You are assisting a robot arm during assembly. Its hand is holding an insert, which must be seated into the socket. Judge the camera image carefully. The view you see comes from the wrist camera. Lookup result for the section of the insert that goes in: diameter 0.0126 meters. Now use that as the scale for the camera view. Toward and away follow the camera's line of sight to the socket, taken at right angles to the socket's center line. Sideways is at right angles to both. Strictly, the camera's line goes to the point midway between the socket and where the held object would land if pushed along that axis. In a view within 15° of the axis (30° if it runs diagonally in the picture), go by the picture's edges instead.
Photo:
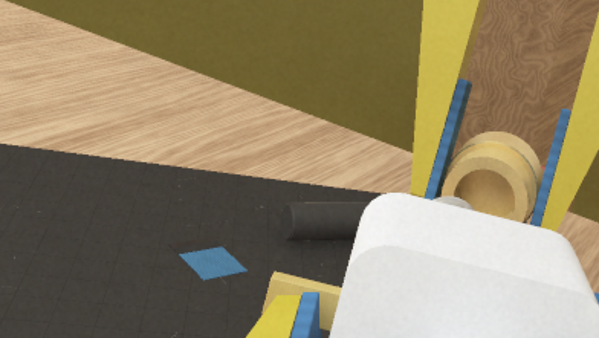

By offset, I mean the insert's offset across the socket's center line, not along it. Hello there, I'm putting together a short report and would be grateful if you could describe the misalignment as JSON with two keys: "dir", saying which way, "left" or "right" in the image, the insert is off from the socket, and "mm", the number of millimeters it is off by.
{"dir": "left", "mm": 3.7}

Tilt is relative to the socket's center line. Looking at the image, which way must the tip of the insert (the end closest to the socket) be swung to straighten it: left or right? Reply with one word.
right

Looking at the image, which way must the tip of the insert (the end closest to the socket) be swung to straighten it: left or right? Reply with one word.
right

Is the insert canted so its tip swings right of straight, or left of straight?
Left
